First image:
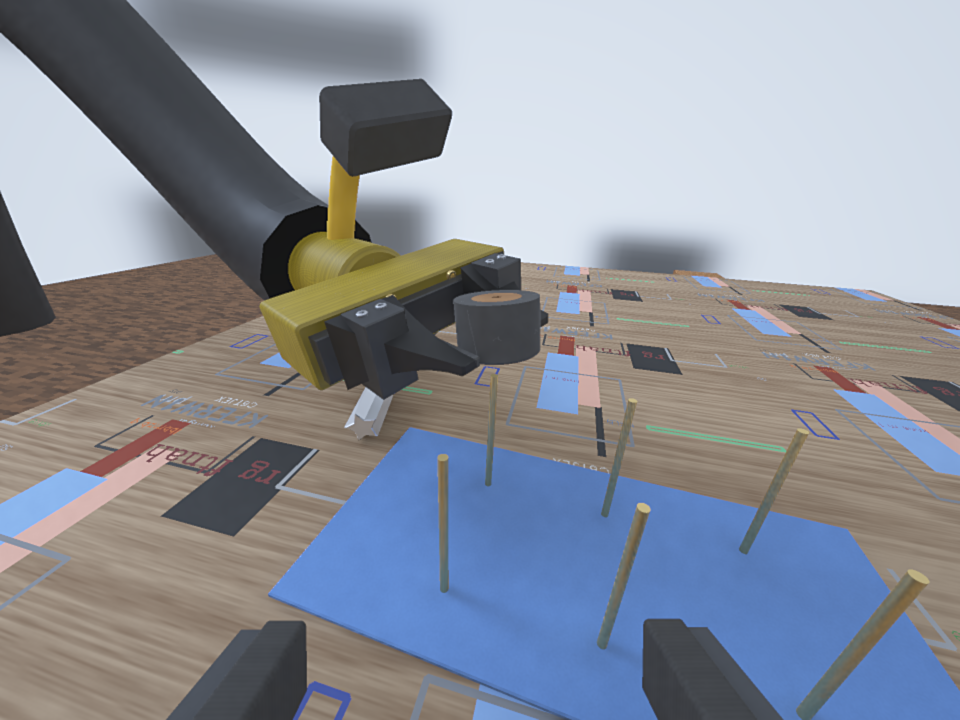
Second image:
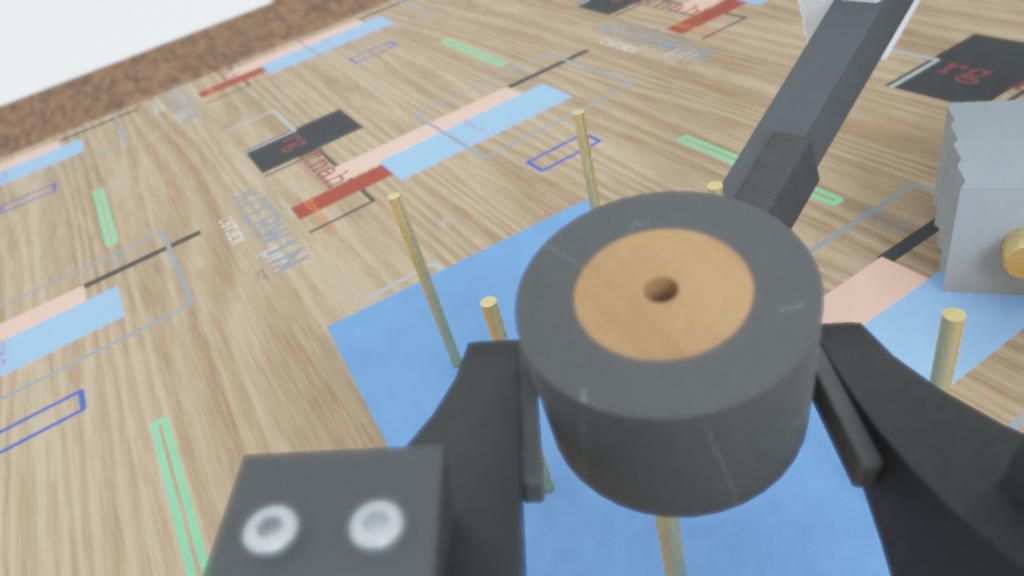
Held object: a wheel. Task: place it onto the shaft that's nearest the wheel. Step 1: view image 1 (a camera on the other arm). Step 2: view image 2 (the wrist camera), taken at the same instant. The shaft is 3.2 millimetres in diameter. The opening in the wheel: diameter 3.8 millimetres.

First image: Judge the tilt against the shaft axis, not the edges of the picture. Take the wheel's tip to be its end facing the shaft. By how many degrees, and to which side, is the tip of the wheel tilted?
6° to the right
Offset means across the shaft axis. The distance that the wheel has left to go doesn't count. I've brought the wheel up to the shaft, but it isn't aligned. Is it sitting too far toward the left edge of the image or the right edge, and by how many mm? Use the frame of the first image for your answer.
The right edge, 1 mm
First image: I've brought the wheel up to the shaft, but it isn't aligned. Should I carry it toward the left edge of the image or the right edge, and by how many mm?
The left edge, 1 mm
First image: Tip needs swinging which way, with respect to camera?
Away from the camera.
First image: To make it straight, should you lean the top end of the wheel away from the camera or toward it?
toward
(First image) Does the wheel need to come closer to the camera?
No.
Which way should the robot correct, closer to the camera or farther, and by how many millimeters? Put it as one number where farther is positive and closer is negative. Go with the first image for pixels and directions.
+6 mm
